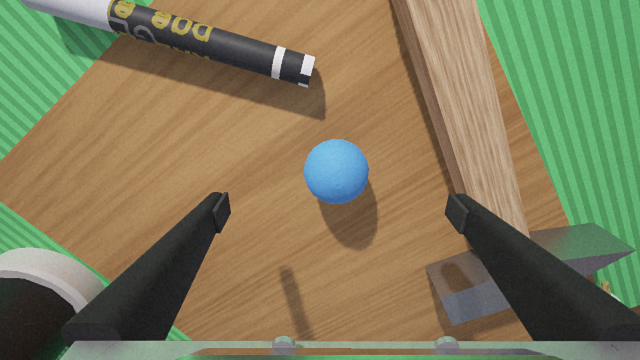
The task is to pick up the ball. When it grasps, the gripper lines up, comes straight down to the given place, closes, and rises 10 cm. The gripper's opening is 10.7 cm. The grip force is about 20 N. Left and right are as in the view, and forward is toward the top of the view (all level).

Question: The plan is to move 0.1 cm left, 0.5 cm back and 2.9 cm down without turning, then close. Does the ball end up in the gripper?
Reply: Yes.
